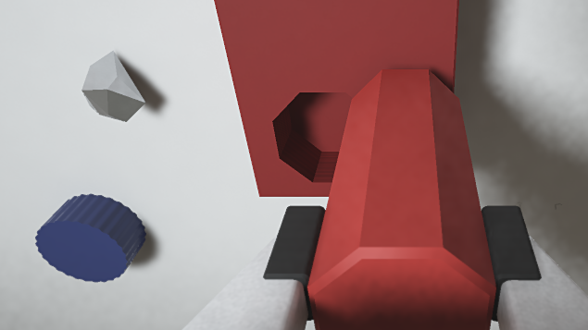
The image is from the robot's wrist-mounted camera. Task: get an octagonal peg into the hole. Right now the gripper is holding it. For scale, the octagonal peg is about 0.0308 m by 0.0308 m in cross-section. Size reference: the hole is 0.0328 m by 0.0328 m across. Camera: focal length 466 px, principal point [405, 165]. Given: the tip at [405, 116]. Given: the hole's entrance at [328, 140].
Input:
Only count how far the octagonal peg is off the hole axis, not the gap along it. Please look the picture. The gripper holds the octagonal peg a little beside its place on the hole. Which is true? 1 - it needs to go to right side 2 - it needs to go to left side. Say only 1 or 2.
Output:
2
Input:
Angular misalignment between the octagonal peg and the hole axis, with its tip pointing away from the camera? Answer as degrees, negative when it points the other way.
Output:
0.0
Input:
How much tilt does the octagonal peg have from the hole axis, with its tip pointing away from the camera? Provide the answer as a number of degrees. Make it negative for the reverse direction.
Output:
0.0
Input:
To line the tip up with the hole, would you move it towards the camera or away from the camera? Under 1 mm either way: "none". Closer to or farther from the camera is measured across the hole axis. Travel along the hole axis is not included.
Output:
Away
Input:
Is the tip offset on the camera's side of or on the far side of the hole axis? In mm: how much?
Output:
14.4 mm to the camera's side
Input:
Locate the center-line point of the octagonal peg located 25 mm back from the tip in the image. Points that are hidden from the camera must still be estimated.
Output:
[404, 163]
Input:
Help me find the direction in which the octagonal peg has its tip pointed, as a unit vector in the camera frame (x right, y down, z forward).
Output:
[0.01, -0.56, 0.83]
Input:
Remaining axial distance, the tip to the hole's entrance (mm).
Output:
2.9 mm
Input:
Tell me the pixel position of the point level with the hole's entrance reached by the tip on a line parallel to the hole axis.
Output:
[405, 112]
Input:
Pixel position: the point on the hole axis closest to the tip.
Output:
[326, 145]
